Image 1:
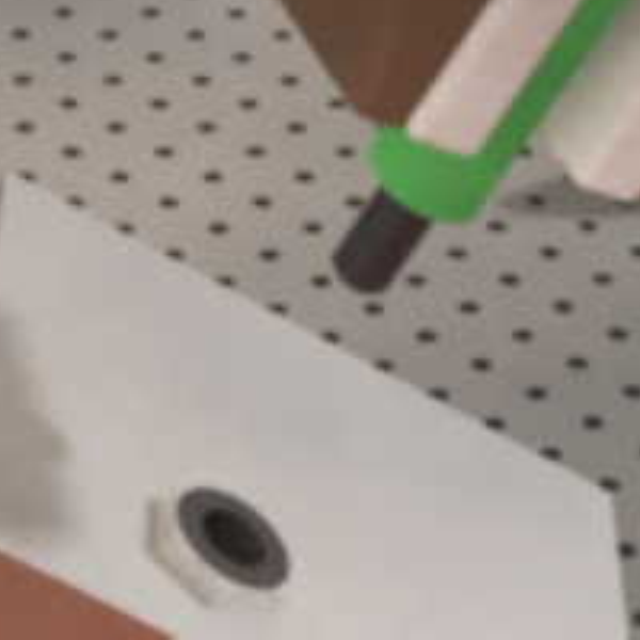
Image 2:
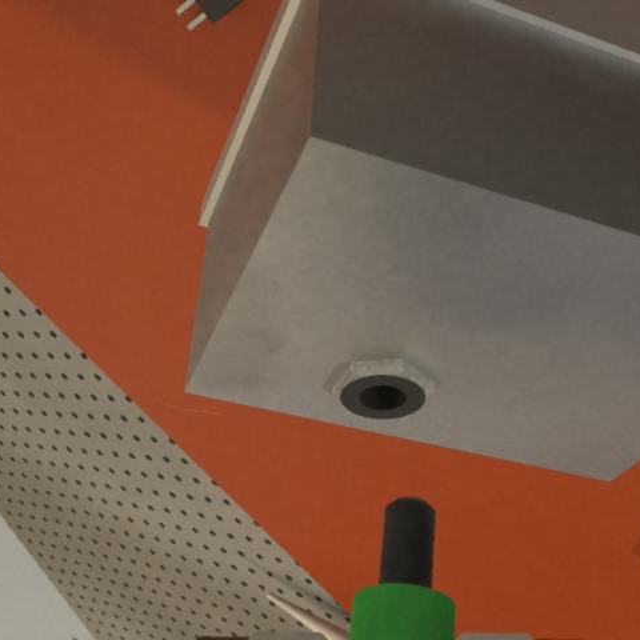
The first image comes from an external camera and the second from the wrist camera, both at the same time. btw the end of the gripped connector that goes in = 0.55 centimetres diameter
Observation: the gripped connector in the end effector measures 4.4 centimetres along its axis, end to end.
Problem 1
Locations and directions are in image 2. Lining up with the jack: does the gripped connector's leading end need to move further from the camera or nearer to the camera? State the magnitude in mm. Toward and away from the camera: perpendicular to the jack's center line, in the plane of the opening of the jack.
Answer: 11.1 mm further
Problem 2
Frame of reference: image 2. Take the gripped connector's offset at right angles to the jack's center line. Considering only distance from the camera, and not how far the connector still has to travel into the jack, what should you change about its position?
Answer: Move it farther from the camera
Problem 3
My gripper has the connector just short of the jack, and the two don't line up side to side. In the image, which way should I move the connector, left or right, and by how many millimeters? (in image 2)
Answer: Left, 3.3 mm
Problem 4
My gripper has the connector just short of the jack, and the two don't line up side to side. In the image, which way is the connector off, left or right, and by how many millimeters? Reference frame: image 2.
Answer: Right, 3.3 mm
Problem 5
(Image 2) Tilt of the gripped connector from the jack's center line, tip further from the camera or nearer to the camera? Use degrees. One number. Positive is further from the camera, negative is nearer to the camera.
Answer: 1
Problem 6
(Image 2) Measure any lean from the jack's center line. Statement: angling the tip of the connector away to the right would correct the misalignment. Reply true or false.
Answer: false
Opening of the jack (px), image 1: [233, 538]
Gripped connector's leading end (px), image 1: [355, 278]
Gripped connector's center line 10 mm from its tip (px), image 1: [416, 189]
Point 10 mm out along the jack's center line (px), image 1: [301, 454]
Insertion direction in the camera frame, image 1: [-0.59, 0.75, 0.29]
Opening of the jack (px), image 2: [382, 397]
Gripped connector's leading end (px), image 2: [410, 504]
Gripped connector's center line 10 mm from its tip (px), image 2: [404, 593]
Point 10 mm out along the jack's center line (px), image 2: [382, 467]
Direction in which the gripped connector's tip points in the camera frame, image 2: [0.09, -0.80, 0.59]
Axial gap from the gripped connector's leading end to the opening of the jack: 20.0 mm
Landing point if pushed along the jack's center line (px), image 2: [408, 350]
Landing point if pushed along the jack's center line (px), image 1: [221, 445]
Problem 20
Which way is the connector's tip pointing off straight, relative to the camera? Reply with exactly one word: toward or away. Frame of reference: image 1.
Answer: away
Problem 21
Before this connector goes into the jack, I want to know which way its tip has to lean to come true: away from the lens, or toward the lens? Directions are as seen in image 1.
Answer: Toward the lens
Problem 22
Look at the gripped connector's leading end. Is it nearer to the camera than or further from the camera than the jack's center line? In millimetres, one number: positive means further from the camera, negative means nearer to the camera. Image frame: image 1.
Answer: 10.0
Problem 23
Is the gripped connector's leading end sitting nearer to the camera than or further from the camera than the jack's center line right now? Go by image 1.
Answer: Further
